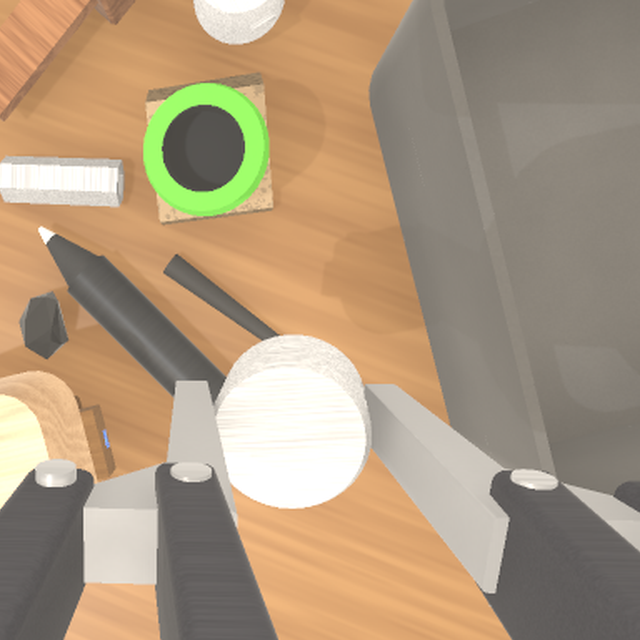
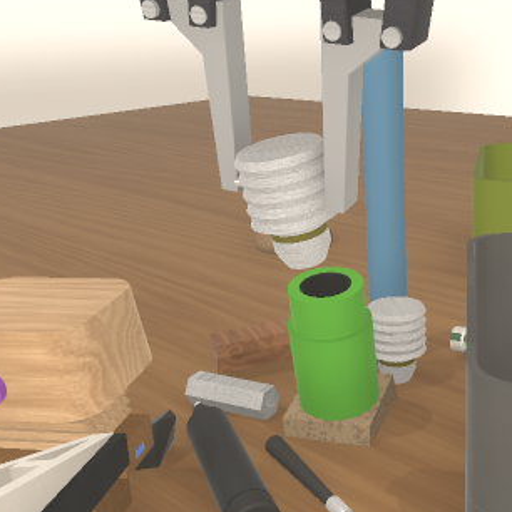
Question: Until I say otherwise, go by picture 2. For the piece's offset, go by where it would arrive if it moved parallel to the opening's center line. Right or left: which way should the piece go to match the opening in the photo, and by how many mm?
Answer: Right, 5 mm
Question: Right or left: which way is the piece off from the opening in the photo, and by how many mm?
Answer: Left, 5 mm
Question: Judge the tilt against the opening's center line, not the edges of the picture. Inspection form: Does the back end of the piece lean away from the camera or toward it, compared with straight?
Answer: The back end leans 3° away from the camera.
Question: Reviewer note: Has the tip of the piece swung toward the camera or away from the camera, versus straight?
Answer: The tip has swung 3° toward the camera.
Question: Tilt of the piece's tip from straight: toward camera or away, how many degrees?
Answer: Toward, 3°
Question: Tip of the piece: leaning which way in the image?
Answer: Right
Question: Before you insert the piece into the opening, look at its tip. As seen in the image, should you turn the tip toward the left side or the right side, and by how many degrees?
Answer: The left side, 6 degrees
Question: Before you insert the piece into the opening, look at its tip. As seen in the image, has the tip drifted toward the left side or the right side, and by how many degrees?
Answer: The right side, 6 degrees
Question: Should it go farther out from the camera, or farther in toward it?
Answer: Farther out from the camera, 51 mm.
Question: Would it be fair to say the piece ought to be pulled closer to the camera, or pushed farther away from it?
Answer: pushed
